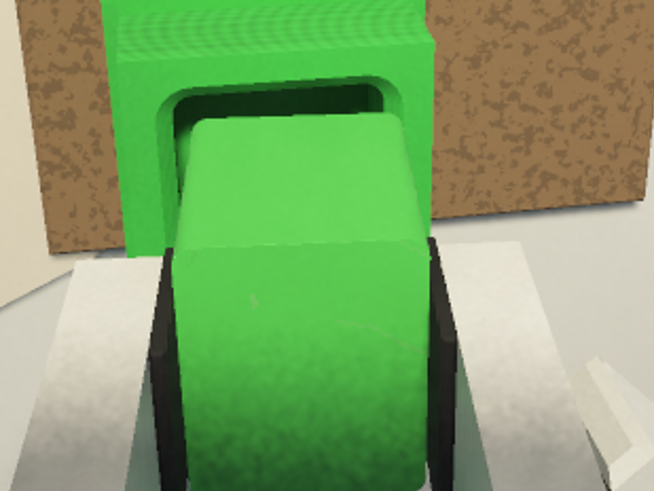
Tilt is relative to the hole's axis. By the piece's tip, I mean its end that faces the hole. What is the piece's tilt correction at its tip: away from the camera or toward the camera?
The tip needs 2° toward the camera.
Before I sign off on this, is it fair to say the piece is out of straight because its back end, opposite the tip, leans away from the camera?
No
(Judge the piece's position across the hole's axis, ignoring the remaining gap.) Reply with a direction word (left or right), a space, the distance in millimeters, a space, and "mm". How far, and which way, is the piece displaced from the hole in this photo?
right 1.5 mm
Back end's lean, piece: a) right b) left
b
